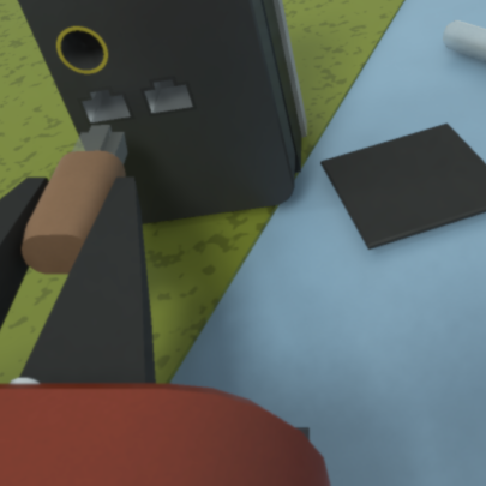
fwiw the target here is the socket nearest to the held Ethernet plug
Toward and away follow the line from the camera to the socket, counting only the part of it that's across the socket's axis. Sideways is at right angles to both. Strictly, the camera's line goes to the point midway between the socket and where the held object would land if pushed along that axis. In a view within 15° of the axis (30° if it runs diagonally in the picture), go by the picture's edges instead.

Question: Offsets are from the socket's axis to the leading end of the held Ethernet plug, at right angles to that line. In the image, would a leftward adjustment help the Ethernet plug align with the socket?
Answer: Yes
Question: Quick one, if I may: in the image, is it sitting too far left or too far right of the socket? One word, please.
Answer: right
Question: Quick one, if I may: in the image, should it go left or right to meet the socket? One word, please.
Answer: left
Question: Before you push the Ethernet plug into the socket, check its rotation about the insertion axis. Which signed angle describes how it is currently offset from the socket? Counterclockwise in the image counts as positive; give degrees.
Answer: -10°
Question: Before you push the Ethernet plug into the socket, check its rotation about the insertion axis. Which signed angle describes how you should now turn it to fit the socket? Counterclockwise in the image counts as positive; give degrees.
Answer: +10°
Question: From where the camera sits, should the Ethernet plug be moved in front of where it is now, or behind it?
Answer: in front
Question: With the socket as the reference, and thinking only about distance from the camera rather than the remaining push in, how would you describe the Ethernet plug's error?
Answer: Further from the camera than the target
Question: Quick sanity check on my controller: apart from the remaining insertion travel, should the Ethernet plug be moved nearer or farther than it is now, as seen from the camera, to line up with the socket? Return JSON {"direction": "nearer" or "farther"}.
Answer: {"direction": "nearer"}
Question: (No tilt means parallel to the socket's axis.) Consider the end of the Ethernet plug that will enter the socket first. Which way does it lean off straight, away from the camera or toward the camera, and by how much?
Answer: Away from the camera, 4°
